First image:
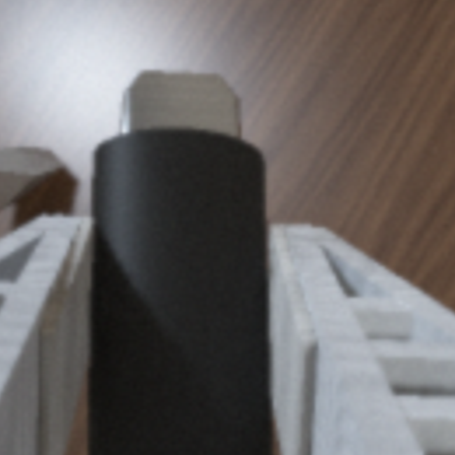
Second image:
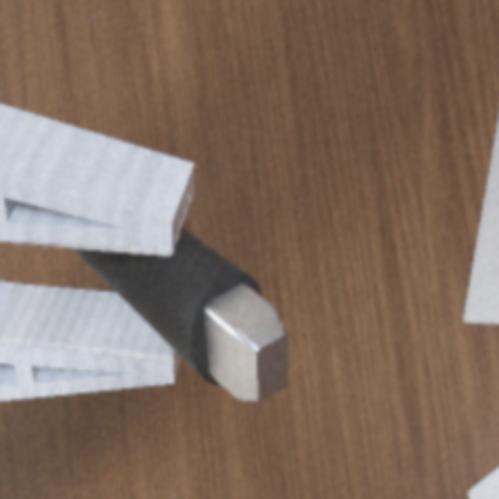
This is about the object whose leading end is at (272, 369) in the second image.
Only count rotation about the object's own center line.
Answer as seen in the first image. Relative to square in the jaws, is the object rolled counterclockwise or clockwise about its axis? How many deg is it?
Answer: 5 deg clockwise

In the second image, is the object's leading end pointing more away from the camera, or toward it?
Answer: toward

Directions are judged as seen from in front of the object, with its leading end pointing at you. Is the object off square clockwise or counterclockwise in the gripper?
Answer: counterclockwise
